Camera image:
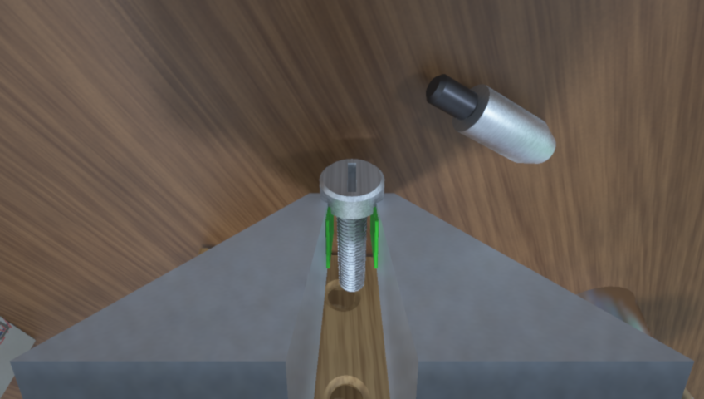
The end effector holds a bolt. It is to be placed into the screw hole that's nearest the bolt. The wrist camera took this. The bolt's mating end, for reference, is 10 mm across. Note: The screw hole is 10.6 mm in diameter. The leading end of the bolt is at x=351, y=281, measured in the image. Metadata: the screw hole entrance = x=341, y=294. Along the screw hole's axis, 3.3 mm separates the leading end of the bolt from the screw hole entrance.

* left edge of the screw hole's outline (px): x=328, y=291
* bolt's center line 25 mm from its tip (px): x=351, y=238
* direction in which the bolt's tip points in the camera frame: [0.00, 0.73, 0.69]
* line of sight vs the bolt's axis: 35°
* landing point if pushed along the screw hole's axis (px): x=350, y=286
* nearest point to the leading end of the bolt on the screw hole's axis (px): x=343, y=289
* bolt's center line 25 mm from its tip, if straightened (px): x=363, y=236
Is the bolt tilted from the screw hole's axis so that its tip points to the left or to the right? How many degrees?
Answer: 8° right
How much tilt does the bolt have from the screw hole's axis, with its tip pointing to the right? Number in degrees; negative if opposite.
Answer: 8
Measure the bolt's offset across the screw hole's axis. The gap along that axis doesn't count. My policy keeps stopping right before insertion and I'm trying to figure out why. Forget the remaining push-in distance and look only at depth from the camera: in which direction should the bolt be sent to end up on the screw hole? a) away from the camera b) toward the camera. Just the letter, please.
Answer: b
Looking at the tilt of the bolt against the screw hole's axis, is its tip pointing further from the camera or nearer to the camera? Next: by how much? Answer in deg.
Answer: 5° further
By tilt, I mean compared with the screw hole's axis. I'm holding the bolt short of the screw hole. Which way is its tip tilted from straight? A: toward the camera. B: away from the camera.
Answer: B
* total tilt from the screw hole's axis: 9°
